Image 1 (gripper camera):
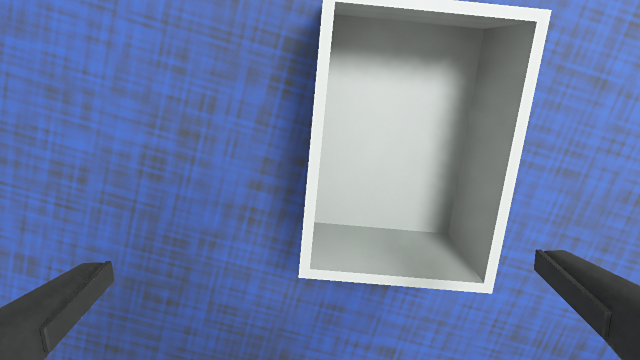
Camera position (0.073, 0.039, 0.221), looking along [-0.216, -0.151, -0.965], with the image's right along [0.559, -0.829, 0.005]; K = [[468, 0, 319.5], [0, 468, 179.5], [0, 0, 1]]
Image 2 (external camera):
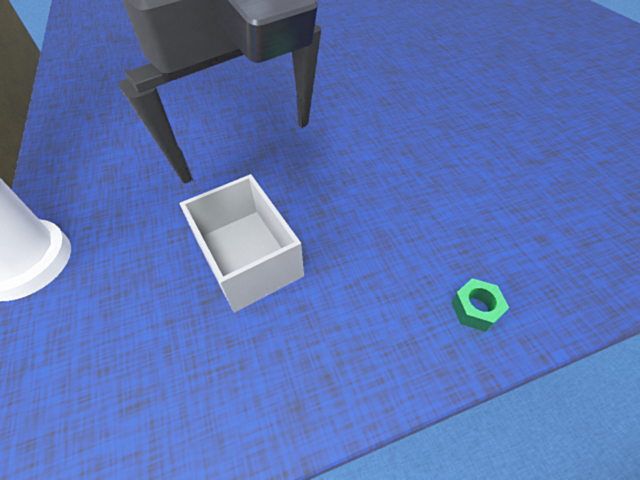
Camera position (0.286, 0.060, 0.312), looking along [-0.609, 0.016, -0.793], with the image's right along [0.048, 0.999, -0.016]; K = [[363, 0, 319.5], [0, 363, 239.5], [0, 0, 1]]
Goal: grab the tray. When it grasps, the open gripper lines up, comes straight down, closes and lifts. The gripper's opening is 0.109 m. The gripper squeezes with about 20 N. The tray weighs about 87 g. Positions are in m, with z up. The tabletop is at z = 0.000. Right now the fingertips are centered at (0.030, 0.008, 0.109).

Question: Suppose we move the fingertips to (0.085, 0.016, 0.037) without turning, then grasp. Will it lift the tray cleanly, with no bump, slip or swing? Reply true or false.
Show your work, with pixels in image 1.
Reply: Open fingertips: (241, 63) and (528, 55)
Their height above the table: 0.037 m
Way in: clear.
The fingers overlap it by 0.018 m from their tips.
Width at the pads: 0.075 m
Once gripped, the pads press on it head-on.
Weight: about 87 g
Center of mass: (400, 137), 0.035 m horizontally from the middle of where it's gripped
The pads can hold that.
Answer: true
